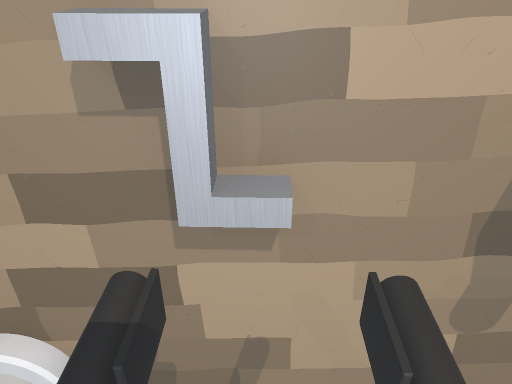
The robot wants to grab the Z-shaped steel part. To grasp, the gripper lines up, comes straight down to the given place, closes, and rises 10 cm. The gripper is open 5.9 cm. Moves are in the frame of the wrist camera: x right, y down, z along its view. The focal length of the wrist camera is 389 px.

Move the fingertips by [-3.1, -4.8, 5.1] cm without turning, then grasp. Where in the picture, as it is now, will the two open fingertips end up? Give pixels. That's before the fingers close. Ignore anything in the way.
[118, 151] and [256, 152]

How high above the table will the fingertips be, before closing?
3.2 cm

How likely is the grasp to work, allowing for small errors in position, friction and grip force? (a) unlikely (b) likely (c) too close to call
a
